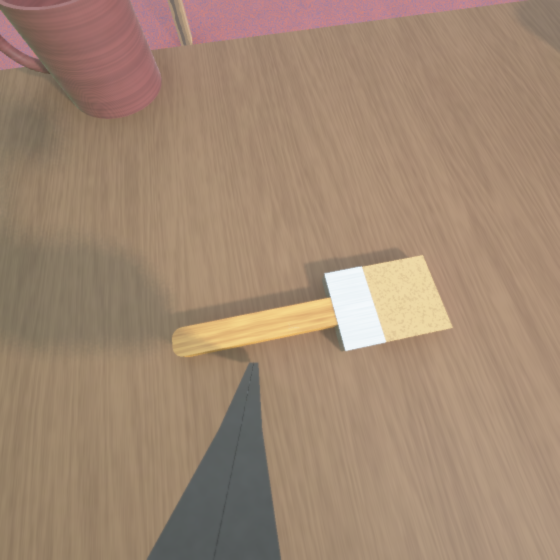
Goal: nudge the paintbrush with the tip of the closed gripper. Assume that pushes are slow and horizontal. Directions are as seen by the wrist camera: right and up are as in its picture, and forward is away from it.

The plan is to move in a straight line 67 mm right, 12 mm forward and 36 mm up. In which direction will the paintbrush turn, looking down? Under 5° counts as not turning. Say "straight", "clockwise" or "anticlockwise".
straight

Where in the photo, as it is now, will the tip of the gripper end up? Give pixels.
(354, 307)
